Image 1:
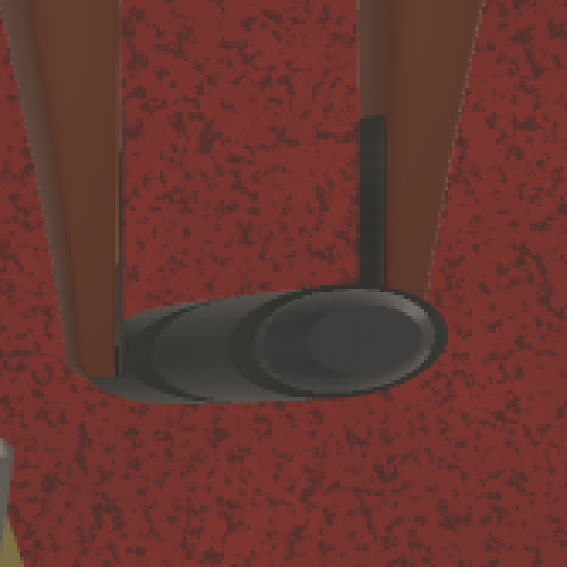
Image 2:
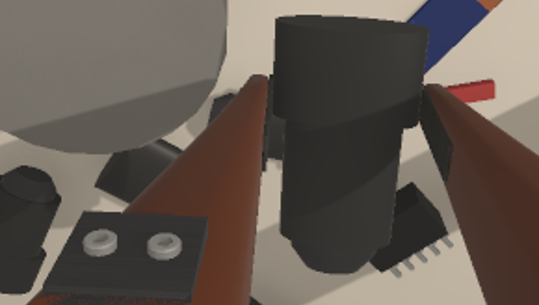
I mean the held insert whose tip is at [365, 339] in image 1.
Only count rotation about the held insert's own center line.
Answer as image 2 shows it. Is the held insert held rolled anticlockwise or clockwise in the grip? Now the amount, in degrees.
Clockwise, 5 degrees
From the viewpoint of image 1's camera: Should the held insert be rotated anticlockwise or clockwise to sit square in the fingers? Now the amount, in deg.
Clockwise, 5 degrees
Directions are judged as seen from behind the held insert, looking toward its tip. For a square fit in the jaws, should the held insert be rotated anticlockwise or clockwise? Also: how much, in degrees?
Anticlockwise, 5 degrees
